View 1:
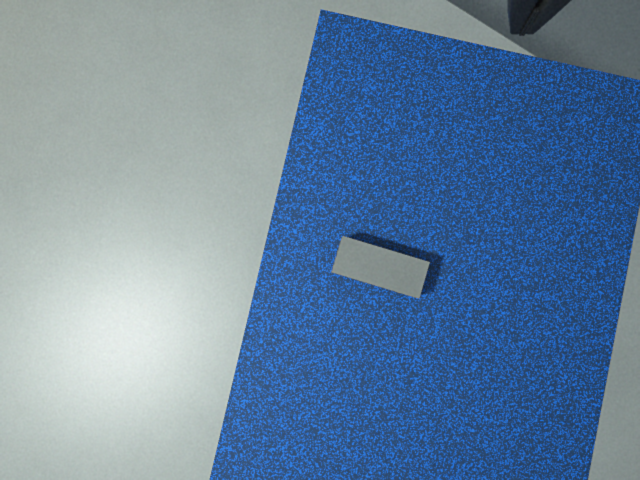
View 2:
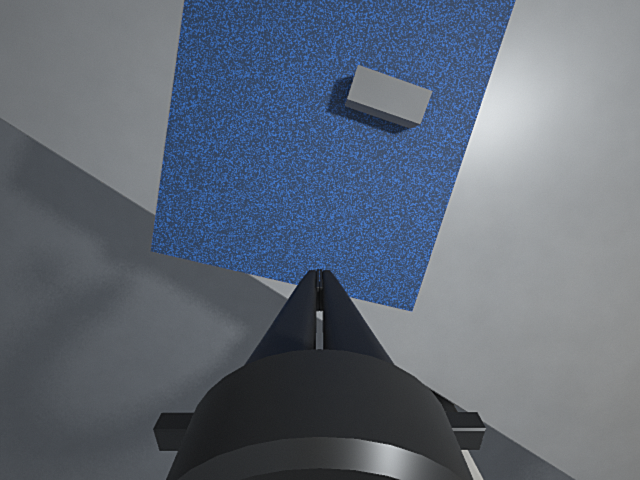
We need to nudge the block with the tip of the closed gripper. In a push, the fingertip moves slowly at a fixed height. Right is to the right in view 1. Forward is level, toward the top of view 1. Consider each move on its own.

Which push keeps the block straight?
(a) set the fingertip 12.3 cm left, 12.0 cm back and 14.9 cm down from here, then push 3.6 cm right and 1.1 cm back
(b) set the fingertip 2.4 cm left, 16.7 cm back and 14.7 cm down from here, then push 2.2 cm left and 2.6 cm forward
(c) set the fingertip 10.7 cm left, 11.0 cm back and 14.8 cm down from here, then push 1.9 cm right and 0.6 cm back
(c)

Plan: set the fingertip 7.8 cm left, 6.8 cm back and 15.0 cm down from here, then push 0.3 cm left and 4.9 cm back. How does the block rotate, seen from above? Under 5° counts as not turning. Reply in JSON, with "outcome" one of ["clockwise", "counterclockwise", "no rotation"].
{"outcome": "counterclockwise"}

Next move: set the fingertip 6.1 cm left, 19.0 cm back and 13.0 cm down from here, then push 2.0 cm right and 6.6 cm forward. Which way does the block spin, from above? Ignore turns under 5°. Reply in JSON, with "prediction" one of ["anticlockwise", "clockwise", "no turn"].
{"prediction": "anticlockwise"}

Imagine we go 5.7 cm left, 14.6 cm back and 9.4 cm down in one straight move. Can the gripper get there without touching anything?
Yes

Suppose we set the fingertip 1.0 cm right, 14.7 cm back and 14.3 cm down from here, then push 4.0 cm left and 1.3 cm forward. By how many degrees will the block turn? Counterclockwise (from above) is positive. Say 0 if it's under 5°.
0

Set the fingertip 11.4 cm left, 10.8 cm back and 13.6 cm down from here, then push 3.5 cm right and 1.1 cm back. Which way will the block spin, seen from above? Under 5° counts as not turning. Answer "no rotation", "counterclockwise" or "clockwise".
no rotation
